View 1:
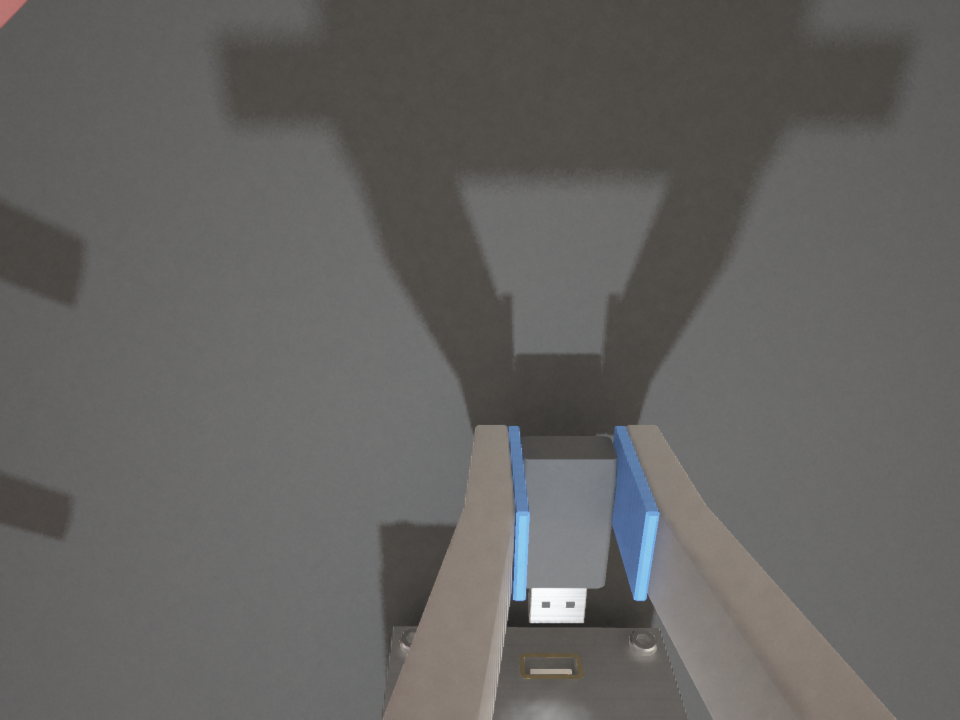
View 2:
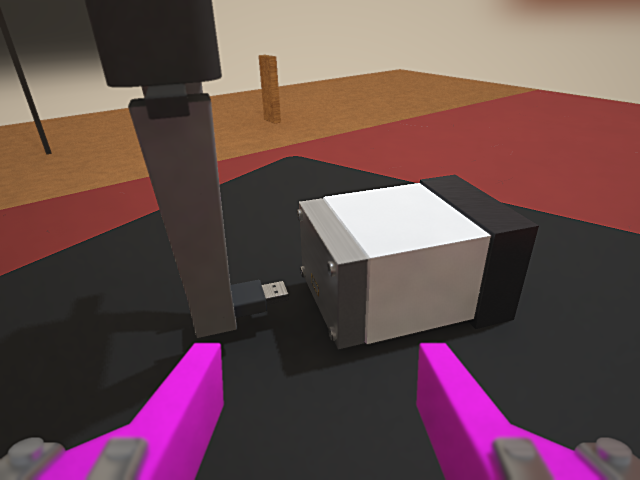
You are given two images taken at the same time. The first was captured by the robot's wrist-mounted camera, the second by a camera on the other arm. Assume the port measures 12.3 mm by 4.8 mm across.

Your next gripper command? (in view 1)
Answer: It's lined up and straight, so push it straight in.
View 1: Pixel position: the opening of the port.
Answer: [550, 665]
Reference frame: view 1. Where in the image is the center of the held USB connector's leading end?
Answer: [555, 615]
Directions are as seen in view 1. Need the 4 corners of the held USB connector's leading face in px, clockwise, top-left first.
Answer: [527, 608], [581, 608], [584, 623], [529, 623]
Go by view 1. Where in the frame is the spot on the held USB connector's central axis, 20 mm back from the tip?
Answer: [560, 545]
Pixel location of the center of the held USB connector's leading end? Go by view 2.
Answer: [286, 290]
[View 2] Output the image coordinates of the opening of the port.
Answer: [314, 284]
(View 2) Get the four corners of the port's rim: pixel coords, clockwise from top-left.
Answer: [311, 274], [318, 287], [318, 295], [312, 282]
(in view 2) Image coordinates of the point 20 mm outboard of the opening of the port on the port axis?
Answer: [278, 291]
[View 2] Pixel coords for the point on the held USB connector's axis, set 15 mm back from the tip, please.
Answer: [257, 296]
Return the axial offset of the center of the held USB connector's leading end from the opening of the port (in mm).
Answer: 16 mm
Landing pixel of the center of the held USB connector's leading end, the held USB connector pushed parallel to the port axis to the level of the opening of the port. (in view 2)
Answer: [314, 284]
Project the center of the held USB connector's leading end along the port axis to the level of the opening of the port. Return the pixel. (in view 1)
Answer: [551, 665]
